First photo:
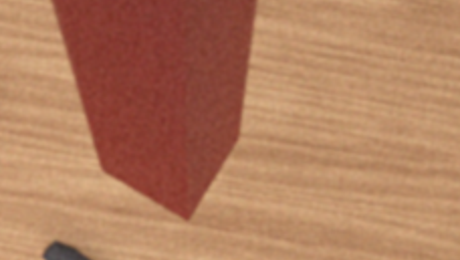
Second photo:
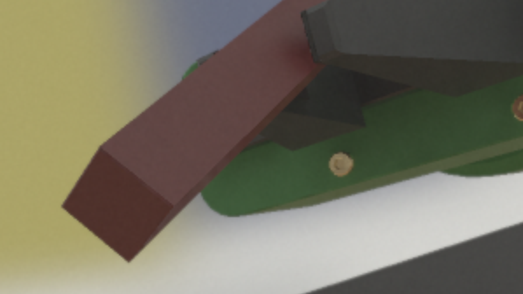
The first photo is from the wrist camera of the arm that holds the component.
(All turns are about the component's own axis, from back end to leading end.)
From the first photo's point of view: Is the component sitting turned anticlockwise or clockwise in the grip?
clockwise

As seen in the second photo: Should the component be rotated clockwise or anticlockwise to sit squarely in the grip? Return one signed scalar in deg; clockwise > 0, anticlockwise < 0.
+28.7

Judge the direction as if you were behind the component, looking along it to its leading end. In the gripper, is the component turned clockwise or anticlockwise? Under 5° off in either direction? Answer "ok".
clockwise

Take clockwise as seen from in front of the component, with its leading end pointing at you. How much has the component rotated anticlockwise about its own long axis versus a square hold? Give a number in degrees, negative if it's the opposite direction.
+28.7
